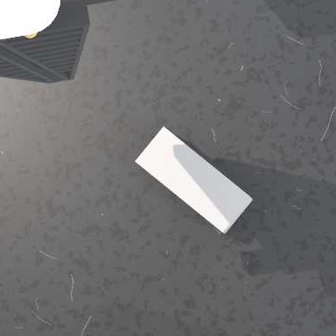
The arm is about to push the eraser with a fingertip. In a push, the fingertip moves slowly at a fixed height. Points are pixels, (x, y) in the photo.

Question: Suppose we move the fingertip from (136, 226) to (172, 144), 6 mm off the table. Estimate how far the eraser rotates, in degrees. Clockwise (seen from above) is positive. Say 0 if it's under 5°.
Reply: 41
